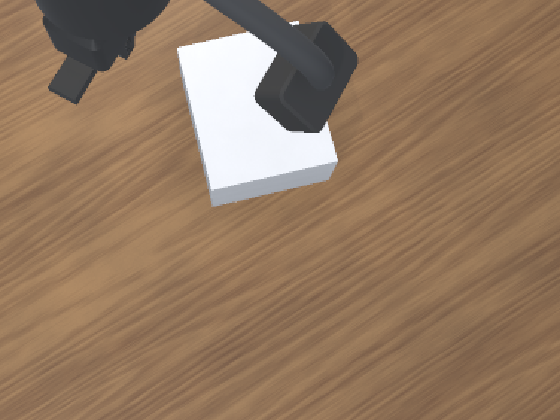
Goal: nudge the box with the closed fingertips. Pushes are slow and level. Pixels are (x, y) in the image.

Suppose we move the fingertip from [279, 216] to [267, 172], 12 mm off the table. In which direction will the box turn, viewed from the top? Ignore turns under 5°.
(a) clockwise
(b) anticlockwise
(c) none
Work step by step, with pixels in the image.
In the image, it goes mostly up.
The center of mass is at [254, 115]. Projected to the push's height, it's at [254, 120].
The push's line passes through the center of mass.
Pushing up, through the center of mass, slides it with almost no turn.
Answer: c
